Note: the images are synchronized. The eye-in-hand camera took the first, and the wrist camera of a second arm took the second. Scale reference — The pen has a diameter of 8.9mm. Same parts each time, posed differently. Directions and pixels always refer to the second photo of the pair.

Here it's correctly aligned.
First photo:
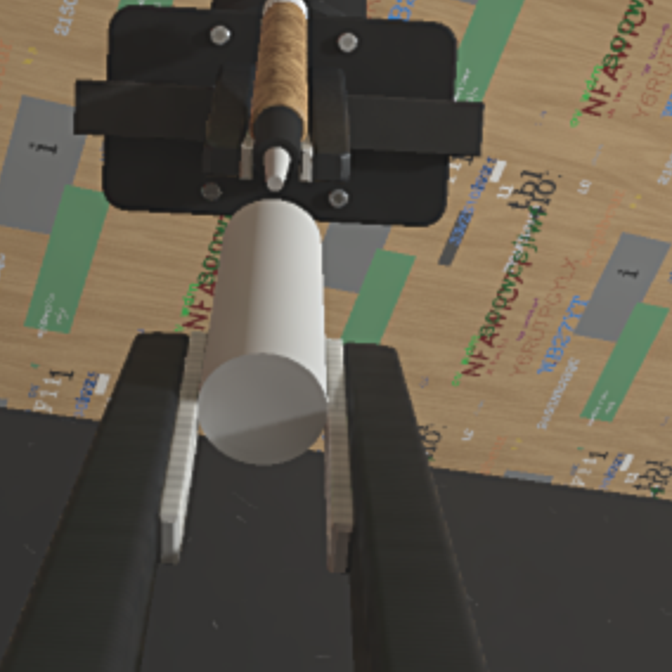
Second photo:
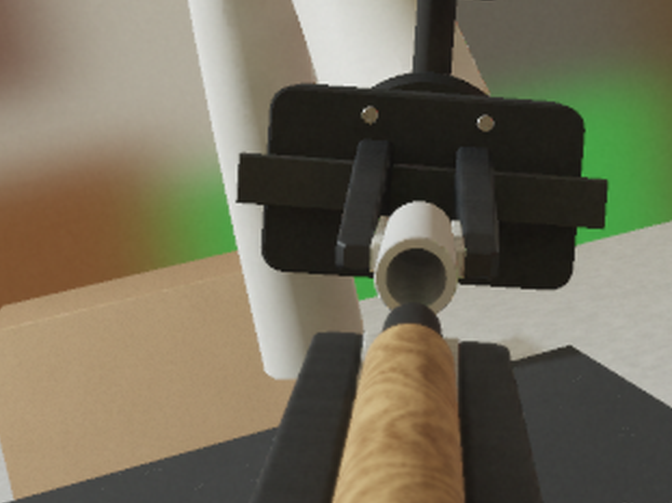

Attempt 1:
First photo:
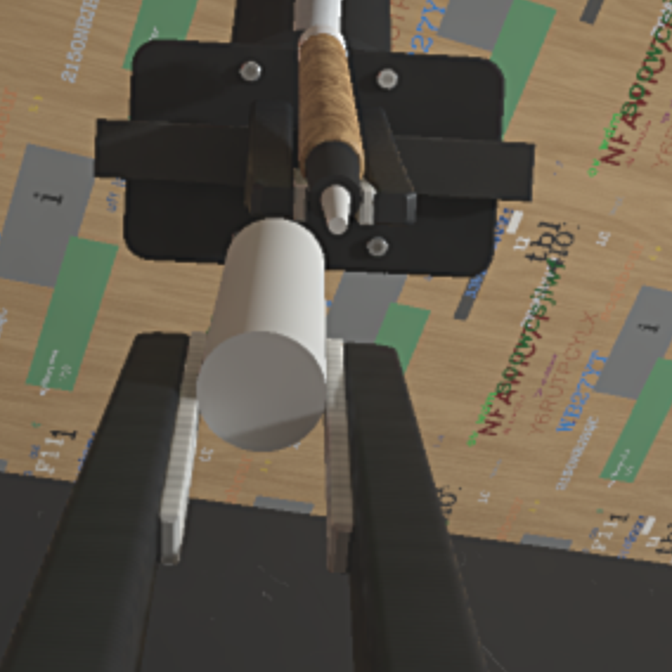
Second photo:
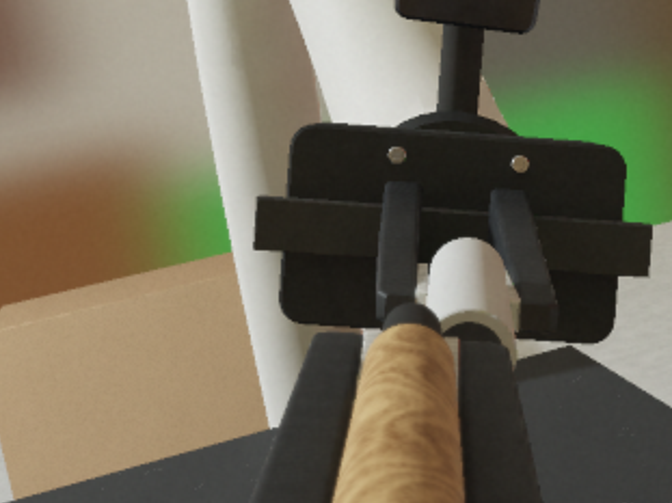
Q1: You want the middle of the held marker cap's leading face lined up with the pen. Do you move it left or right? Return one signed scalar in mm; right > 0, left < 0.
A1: -8.0

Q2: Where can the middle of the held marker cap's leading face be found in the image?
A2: x=469, y=355

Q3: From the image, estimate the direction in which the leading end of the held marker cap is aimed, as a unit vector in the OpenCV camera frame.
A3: [-0.01, 0.15, -0.99]

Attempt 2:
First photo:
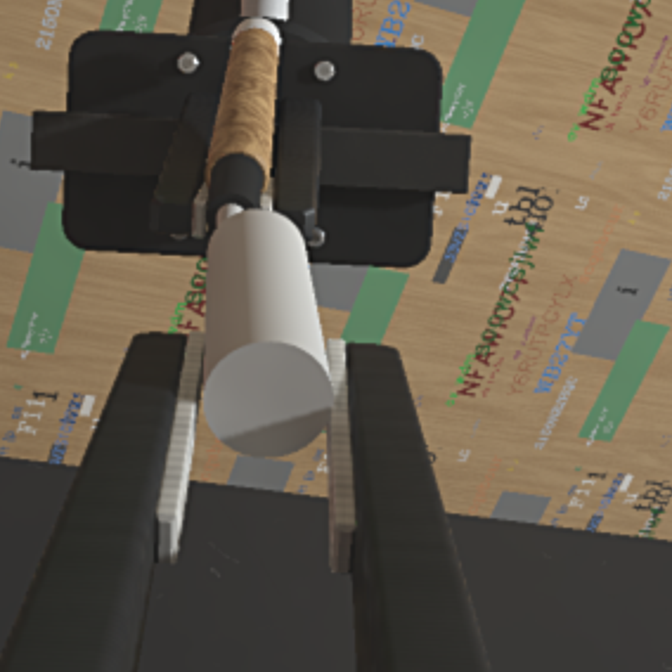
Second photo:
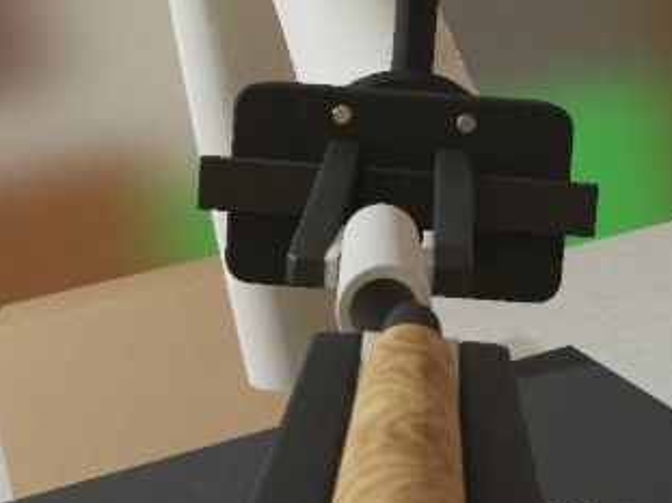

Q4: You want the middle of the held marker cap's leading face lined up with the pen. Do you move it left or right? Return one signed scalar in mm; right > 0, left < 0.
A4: 4.3

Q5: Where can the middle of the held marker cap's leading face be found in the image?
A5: x=384, y=311

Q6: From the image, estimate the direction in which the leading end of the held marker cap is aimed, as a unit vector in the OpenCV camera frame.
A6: [0.07, 0.14, -0.99]
